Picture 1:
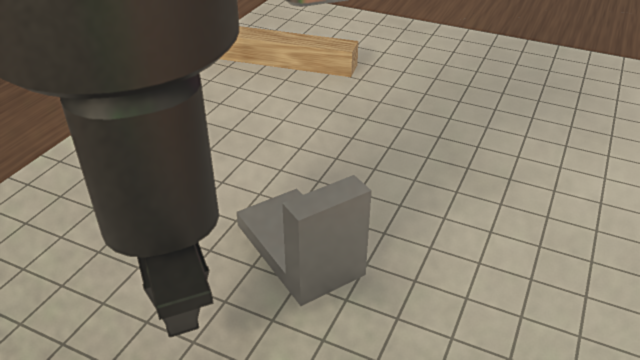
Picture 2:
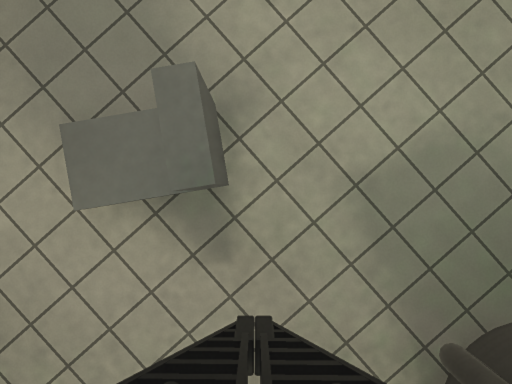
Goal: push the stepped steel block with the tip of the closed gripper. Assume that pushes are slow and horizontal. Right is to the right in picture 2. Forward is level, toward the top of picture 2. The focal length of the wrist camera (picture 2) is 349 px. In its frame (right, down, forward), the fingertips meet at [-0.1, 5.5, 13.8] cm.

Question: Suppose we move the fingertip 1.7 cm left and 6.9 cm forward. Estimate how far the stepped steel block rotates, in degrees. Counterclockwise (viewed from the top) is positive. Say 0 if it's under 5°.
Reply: 17
